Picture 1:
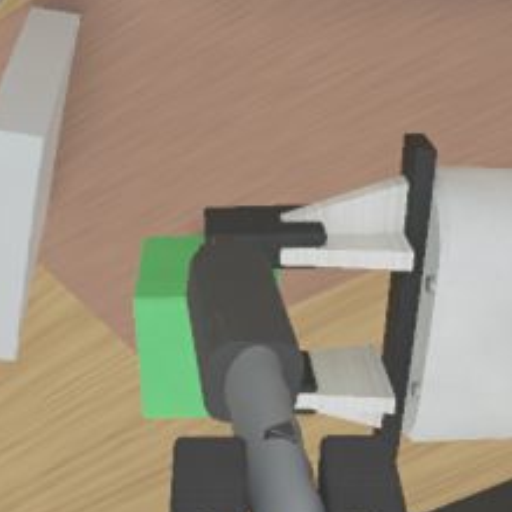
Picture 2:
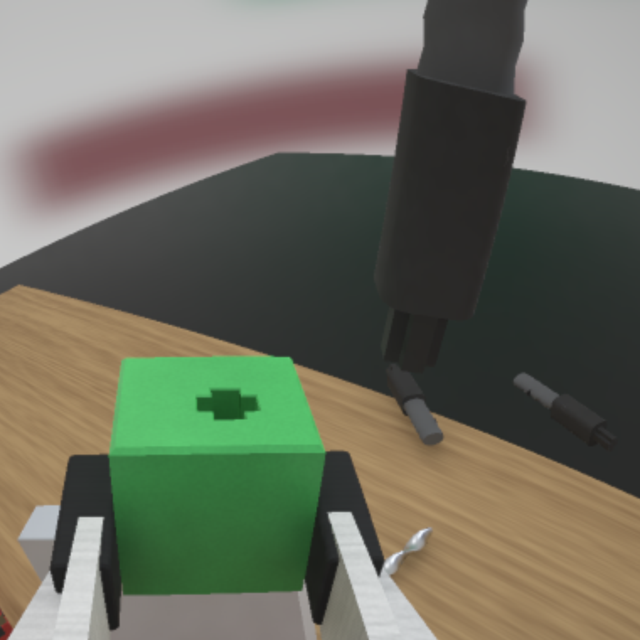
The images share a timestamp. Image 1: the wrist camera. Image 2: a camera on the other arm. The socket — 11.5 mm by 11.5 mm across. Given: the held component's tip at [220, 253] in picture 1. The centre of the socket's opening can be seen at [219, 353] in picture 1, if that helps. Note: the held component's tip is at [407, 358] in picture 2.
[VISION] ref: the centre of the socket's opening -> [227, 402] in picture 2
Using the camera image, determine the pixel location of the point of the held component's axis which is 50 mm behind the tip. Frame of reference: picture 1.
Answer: [252, 377]
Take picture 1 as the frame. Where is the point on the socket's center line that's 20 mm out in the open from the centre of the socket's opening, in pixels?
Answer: [219, 399]
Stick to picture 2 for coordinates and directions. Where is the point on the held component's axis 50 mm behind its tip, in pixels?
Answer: [463, 94]
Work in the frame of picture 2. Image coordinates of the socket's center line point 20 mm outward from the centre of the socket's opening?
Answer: [230, 304]
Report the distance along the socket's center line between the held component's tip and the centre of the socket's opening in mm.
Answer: 10.5 mm
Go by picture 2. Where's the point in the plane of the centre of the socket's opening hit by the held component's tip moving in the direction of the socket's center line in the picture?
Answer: [397, 405]
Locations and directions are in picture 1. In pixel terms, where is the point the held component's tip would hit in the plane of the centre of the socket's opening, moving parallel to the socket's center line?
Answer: [220, 233]
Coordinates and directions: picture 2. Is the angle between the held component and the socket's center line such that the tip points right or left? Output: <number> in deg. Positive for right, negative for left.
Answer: -2
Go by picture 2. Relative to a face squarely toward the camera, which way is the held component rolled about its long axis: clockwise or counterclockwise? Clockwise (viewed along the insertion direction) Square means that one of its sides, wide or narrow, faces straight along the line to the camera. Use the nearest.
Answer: counterclockwise
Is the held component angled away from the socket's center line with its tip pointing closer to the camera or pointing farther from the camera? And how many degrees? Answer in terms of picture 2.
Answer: farther, 6°
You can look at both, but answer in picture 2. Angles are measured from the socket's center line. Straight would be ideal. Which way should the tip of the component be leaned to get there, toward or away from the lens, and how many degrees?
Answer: Toward the lens, 6°
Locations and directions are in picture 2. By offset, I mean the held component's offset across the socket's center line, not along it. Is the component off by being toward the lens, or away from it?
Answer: Away from the lens, 7.9 mm.
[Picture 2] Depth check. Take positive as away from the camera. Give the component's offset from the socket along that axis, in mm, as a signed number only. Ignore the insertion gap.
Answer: +7.9
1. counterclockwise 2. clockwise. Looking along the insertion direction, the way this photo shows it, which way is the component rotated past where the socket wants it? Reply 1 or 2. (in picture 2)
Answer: 2
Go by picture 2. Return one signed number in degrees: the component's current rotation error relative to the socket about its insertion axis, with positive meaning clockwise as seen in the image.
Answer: 8
